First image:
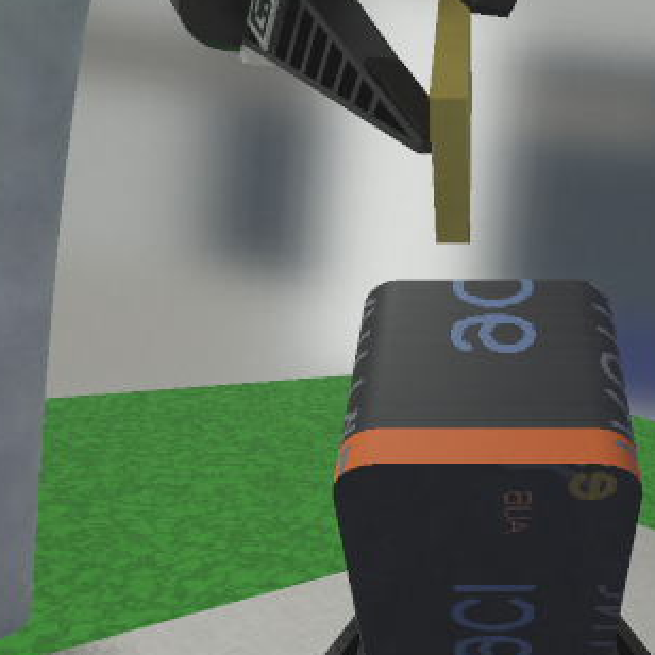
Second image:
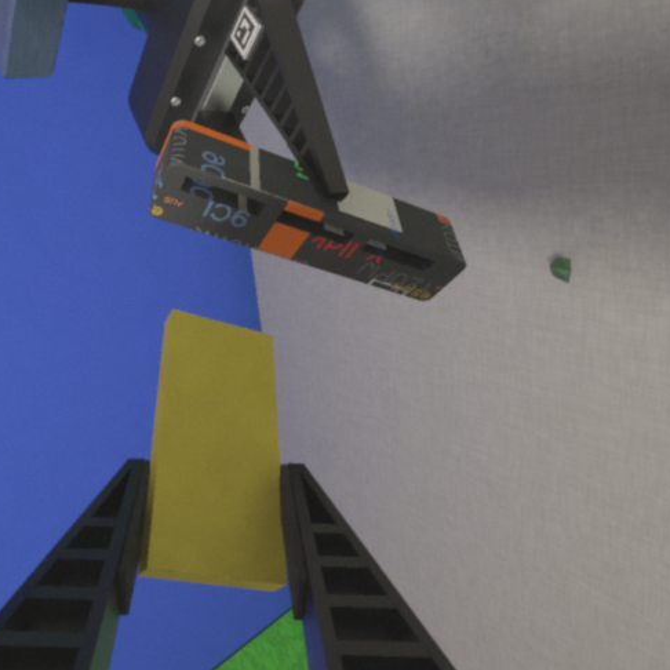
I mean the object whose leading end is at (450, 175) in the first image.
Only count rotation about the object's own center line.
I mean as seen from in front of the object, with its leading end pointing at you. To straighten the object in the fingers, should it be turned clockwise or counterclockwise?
Clockwise
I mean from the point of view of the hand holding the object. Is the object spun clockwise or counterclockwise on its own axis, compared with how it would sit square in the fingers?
Clockwise
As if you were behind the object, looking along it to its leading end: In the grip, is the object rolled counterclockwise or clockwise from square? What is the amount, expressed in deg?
21° clockwise
